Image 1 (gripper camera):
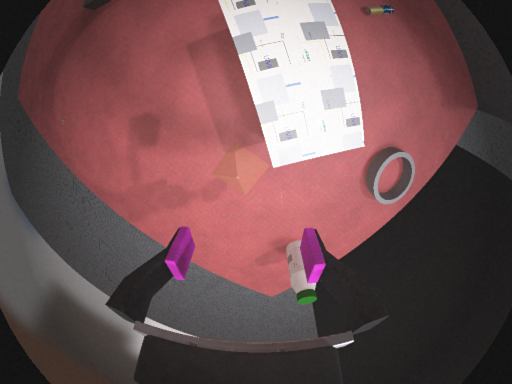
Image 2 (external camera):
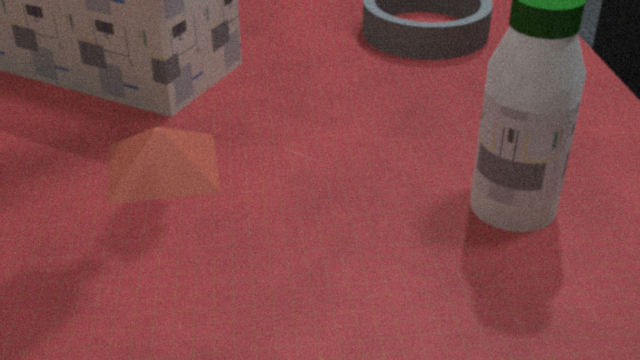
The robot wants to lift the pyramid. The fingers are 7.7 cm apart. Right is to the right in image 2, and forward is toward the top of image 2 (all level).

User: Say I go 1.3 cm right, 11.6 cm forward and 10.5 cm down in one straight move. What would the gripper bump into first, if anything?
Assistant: The box
